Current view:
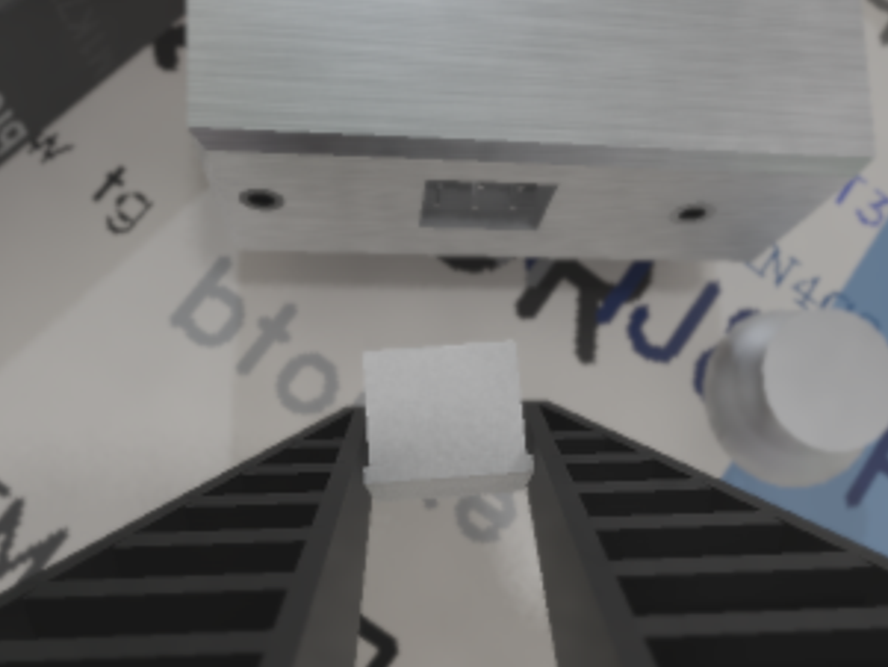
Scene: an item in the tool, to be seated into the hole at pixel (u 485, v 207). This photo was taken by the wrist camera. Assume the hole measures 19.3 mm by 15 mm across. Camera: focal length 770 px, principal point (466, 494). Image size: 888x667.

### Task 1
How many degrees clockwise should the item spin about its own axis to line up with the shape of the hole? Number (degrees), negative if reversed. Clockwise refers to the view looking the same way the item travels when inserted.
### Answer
+7

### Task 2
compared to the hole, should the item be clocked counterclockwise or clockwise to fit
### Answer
clockwise

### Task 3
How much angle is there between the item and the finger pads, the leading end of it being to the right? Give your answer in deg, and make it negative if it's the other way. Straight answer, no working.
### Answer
-2

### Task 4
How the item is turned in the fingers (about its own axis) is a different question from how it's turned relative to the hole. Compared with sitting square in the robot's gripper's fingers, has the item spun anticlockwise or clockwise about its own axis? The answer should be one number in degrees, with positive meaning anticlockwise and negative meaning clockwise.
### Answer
0

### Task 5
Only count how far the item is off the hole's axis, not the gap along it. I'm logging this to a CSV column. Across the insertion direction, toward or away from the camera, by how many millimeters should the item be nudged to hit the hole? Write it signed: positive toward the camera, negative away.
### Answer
-12.7

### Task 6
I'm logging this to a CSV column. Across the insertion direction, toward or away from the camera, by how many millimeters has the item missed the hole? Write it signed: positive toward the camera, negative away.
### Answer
12.7

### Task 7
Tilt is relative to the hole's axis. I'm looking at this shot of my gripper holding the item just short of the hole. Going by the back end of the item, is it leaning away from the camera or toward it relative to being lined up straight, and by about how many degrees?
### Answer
Toward the camera, 3°

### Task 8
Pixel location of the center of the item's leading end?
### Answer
(440, 364)

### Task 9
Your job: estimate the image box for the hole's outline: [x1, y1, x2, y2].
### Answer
[418, 179, 559, 230]

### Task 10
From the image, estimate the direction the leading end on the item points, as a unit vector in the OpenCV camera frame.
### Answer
[-0.08, -0.98, 0.16]

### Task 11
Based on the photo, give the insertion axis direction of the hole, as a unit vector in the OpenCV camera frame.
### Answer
[-0.03, -0.99, 0.11]

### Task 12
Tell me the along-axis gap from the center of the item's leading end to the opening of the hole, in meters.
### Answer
0.0280

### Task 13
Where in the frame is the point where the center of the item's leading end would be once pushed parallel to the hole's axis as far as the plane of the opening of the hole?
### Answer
(434, 164)

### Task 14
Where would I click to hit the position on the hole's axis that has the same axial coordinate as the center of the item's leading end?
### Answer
(491, 386)
